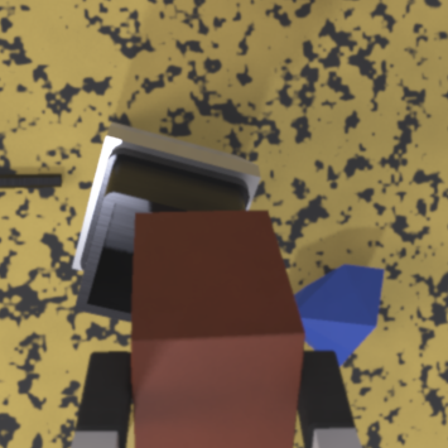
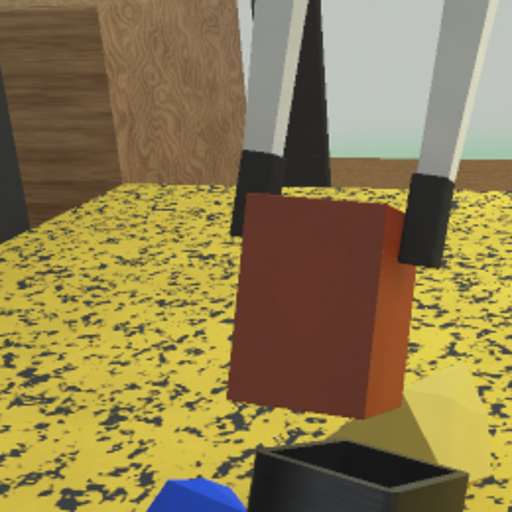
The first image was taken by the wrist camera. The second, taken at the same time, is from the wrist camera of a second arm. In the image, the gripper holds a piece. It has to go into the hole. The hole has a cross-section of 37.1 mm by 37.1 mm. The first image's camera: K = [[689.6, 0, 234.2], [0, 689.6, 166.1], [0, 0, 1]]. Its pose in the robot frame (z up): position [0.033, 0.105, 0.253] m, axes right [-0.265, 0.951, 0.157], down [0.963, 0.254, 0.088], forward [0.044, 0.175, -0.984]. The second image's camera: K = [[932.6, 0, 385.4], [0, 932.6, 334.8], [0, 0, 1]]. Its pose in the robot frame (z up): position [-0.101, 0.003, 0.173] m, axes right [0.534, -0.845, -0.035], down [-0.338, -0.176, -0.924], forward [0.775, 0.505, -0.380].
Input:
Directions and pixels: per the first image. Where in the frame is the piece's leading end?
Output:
(201,265)

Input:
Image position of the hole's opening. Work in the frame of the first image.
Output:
(160,269)

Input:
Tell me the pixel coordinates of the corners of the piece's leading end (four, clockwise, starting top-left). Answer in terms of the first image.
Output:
(134,212), (267,209), (260,314), (138,319)

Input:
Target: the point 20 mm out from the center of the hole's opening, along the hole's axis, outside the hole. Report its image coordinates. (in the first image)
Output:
(156,310)

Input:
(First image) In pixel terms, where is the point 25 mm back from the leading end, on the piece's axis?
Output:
(207,324)

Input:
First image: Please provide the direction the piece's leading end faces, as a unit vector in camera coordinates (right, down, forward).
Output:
[-0.11, -0.45, 0.89]

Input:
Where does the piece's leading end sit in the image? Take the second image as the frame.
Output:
(318,404)

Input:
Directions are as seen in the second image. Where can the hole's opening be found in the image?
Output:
(365,462)

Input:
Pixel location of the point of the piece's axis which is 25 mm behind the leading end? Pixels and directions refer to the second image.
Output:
(328,307)

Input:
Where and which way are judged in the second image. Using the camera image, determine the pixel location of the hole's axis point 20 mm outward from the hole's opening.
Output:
(377,388)

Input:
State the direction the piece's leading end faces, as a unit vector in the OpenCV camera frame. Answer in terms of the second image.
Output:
[-0.11, 0.99, 0.04]

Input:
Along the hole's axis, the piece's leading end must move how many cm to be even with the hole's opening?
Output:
1.5 cm

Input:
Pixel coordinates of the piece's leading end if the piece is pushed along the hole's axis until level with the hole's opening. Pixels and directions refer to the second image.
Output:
(309,459)

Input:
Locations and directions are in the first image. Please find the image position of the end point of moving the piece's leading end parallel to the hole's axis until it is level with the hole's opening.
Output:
(200,238)

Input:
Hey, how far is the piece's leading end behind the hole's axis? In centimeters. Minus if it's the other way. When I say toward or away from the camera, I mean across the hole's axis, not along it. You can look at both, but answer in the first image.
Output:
-1.1

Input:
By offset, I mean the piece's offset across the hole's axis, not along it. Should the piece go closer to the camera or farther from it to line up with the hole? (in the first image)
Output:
Farther

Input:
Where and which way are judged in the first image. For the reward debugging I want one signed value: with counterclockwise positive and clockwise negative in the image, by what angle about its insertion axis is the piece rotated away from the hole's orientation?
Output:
15.6°

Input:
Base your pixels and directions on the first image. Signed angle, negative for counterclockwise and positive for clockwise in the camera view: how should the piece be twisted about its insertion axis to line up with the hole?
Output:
15.6°

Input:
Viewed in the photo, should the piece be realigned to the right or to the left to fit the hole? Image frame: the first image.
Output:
Left

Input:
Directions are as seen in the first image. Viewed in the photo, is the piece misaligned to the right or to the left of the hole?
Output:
Right

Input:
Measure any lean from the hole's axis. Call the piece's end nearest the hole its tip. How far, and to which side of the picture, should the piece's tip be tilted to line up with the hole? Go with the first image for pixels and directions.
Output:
3.6° to the right

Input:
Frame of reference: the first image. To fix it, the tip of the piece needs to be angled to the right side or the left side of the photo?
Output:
It needs to be angled to the right side.

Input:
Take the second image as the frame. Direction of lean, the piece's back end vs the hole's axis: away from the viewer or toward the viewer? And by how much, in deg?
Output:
1.9 degrees away

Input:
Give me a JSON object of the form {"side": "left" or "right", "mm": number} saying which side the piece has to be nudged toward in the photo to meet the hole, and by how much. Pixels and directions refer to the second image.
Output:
{"side": "right", "mm": 15}

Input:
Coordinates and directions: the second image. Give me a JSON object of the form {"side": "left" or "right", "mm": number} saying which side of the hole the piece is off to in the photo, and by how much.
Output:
{"side": "left", "mm": 15}
